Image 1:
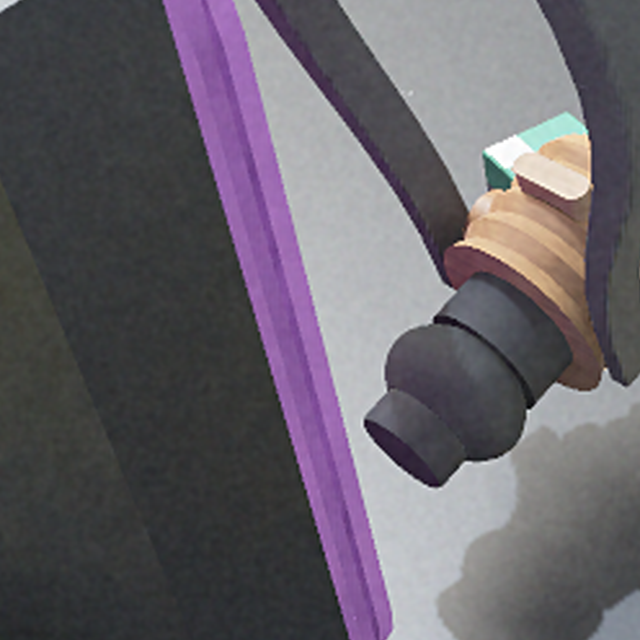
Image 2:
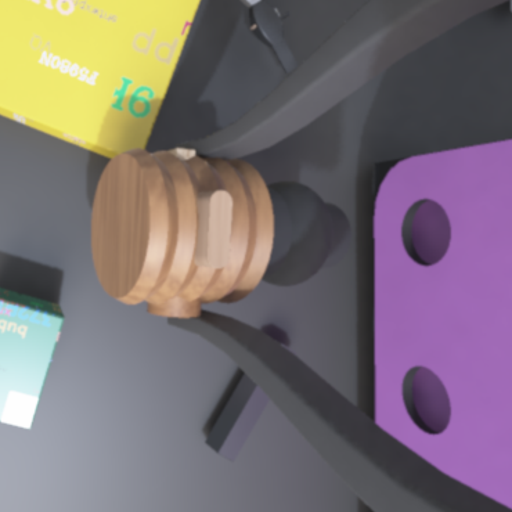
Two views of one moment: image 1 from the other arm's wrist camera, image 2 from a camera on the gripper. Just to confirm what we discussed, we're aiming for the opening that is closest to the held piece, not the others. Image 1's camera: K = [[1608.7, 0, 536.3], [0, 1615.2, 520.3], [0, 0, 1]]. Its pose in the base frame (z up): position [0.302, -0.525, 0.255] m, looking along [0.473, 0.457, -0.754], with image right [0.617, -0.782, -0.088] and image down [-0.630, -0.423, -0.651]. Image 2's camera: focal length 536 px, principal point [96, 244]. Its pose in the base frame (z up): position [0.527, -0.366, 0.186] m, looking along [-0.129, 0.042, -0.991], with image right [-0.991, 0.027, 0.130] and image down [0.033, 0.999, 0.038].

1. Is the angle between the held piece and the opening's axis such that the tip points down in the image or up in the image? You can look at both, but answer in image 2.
down
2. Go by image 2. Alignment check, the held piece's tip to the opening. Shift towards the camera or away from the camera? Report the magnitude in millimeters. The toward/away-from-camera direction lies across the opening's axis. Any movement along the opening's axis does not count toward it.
towards, 4.5 mm
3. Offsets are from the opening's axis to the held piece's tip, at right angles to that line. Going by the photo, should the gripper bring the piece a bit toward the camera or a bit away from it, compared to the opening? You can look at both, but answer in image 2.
A bit toward the camera, 4.5 mm.
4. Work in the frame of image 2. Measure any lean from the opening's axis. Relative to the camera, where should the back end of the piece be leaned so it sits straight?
Away from the camera
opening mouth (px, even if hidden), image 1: [292, 536]
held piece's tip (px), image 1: [401, 454]
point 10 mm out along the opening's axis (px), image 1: [329, 501]
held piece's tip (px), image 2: [325, 235]
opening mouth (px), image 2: [424, 232]
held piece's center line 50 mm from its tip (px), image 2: [180, 229]
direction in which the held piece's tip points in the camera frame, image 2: [0.93, 0.03, 0.37]
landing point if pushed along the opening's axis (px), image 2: [413, 232]
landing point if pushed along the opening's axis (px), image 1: [296, 552]
